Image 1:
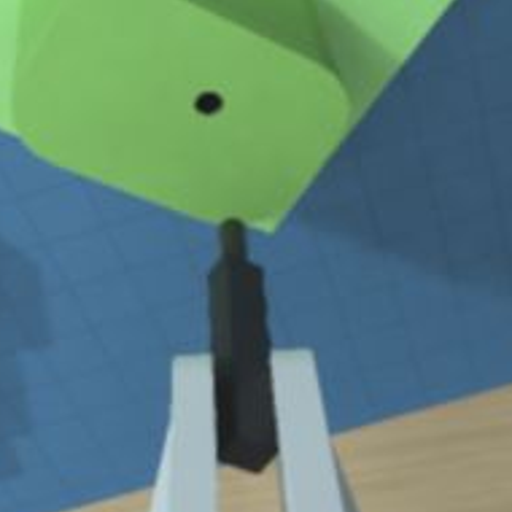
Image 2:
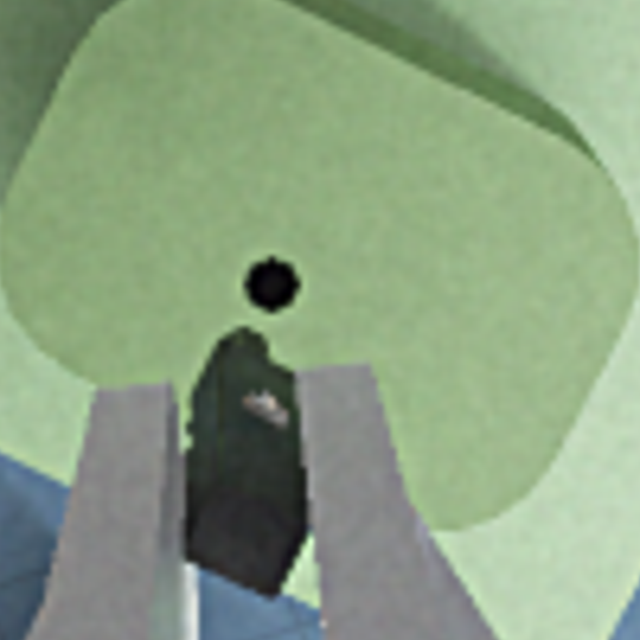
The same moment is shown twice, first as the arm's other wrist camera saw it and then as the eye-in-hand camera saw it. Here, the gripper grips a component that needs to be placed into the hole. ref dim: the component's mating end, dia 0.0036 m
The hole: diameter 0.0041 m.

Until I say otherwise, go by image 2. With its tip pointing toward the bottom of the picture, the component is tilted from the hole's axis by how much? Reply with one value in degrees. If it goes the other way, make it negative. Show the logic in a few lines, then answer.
Tip at (243, 352)
30 mm back along its center line: (246, 497)
If it were straight, that would be at (211, 480)
The difference has a component of 17.0 px toward the bottom of the picture
At about 18.24 px/mm, that's 17.0 / 18.24 = 0.9 mm
Its tail end leans asin(0.9 / 30) = 2° that way, so its tip points toward the top of the picture
Answer: -2
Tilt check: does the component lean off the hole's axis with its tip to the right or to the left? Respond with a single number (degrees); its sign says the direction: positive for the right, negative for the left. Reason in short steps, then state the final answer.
Tip at (243, 352)
30 mm back along its center line: (246, 497)
If it were straight, that would be at (211, 480)
The difference has a component of 34.4 px to the right
At about 18.75 px/mm, that's 34.4 / 18.75 = 1.8 mm
Its tail end leans asin(1.8 / 30) = 3° that way, so its tip points to the left
Answer: -3
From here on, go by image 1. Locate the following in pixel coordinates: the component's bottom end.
(232, 227)
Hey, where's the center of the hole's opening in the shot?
(208, 103)
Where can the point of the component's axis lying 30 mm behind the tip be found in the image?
(244, 403)
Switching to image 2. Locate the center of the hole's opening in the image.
(271, 285)
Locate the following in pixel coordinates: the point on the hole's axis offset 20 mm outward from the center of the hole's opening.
(259, 342)
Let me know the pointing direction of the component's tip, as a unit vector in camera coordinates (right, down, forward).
[-0.01, -0.16, 0.99]
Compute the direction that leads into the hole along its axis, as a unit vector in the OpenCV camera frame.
[0.05, -0.13, 0.99]
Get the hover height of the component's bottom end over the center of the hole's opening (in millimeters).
27.0 mm
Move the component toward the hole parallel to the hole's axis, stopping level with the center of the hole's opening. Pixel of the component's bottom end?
(262, 274)
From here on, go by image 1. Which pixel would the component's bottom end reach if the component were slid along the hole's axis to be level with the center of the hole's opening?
(213, 108)
